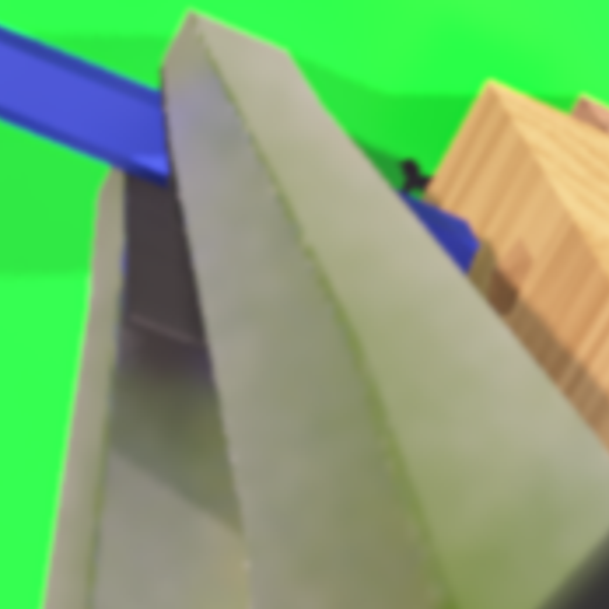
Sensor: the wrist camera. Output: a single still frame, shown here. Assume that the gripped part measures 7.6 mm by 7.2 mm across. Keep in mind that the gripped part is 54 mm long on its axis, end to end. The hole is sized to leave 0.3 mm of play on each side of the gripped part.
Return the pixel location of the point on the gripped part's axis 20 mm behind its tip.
[259, 180]

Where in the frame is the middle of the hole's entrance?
[507, 280]

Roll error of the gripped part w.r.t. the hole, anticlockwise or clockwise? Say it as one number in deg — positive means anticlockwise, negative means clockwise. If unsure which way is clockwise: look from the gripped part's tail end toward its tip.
0.0

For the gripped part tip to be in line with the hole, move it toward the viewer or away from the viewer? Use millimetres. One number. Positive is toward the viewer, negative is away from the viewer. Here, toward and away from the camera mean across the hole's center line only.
-0.6

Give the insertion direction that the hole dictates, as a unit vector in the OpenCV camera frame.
[0.91, 0.38, 0.17]

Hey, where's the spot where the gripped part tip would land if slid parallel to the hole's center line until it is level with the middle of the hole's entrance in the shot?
[509, 283]

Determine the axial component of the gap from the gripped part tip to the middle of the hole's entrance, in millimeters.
5.4 mm

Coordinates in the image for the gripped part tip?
[459, 262]

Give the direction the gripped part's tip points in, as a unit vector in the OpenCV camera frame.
[0.91, 0.38, 0.17]
